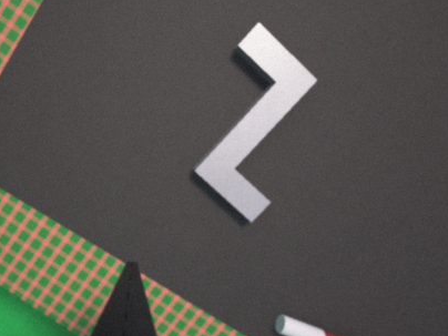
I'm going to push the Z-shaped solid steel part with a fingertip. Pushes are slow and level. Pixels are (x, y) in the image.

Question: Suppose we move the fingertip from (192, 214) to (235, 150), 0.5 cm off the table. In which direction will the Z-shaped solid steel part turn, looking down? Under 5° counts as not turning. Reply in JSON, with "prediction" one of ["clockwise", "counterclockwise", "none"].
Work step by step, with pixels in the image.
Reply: In the image, it goes mostly up.
The center of mass is at (252, 126).
The push's line passes through the center of mass.
Pushing up, through the center of mass, slides it with almost no turn.
Answer: {"prediction": "none"}
